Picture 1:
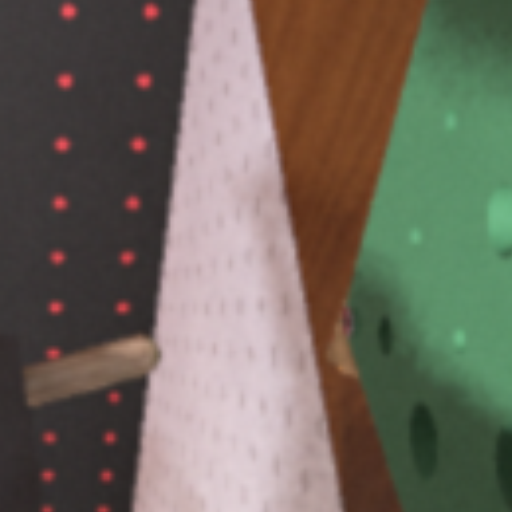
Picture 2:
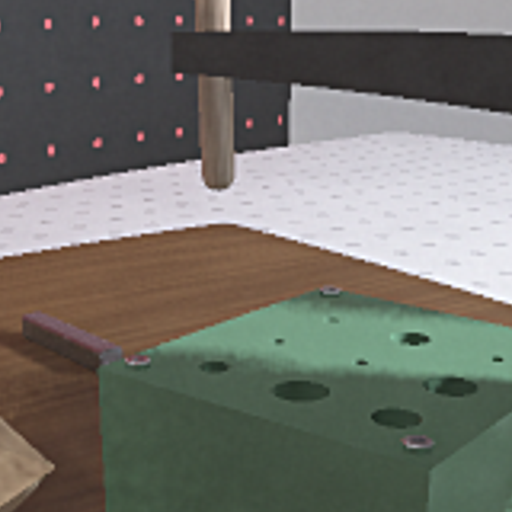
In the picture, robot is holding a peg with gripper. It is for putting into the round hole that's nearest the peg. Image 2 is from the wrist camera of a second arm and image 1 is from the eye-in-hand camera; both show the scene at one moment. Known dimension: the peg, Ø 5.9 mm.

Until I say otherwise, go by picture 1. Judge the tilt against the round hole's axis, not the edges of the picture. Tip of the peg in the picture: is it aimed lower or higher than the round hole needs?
higher
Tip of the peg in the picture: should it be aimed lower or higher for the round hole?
lower
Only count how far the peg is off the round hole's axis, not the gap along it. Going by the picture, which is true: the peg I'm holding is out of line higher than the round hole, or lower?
lower
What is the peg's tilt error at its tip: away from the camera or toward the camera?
The tip is off by 4° toward the camera.
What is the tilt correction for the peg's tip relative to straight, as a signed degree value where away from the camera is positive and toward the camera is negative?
+4°
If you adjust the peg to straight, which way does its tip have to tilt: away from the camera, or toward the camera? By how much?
Away from the camera, 4 degrees
